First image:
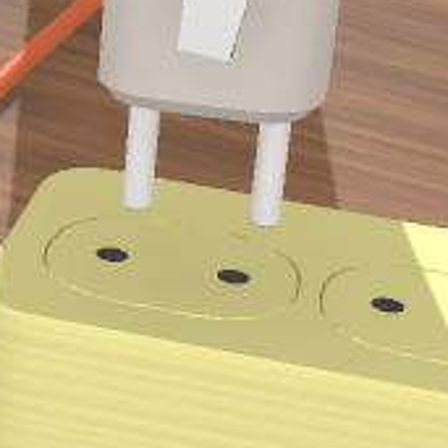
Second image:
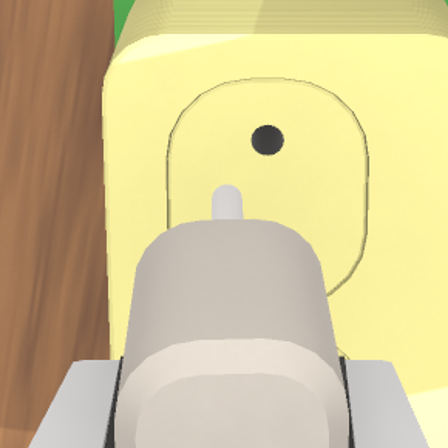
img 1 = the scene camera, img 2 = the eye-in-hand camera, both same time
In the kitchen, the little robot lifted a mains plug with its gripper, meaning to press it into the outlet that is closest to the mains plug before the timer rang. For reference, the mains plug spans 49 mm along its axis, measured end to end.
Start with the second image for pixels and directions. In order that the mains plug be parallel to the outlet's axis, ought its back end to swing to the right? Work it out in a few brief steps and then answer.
Leading end at [227, 257]
30 mm back along its center line: [230, 381]
If it were straight, that would be at [219, 391]
The difference has a component of 10.3 px to the right
At about 8.35 px/mm, that's 10.3 / 8.35 = 1.2 mm
Its back end leans asin(1.2 / 30) = 2° that way, so its leading end points to the left
Final answer: No
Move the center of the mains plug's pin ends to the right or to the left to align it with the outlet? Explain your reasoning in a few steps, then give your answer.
Leading end at [227, 257], outlet at [267, 196]
Gap along the axis ≈ 11.7 mm
Pushed straight in, it lands at [229, 217]
Its miss has a component of 37.4 px to the left
Scale that way ≈ 6.36 px/mm
Offset = 37.4 / 6.36 = 5.9 mm
Final answer: Right
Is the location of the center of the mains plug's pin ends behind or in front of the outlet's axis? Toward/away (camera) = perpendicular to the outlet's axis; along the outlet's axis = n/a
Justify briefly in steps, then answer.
The second image: leading end at [227, 257], outlet at [267, 196]
The first image: leading end at [199, 214], outlet at [172, 265]
Let g be the gap along the axis, d the offset away from the second image's camera, and s the offset to the right in the second image
s ≈ -5.9 mm
In the second image it looks 8.6 mm out along the axis: 0.46 g + 0.89 d + 0.03 s = 8.6
In the first image it looks 7.9 mm out along the axis: 0.91 g - 0.06 d + 0.42 s = 7.9
Solving: g = 11.7 mm, d = 3.8 mm
Final answer: Behind
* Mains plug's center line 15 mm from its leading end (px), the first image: [209, 117]
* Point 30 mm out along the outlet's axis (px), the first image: [198, 80]
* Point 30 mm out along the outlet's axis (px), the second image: [268, 307]
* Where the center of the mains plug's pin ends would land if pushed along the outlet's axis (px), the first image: [189, 285]
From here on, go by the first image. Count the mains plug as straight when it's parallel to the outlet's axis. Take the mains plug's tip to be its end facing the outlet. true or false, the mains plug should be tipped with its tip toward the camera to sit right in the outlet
false
